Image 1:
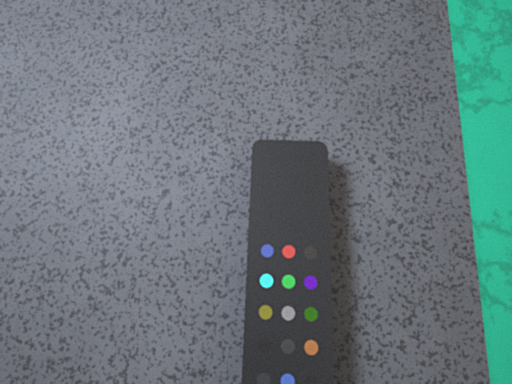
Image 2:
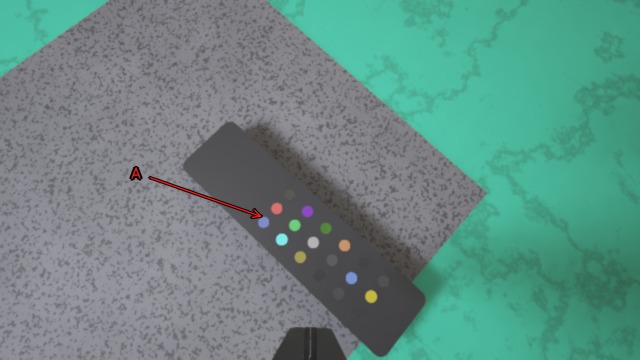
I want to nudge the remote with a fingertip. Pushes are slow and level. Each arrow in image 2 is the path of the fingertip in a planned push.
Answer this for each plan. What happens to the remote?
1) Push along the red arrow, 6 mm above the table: It slides, and turns clockwise by about 10° (seen from above).
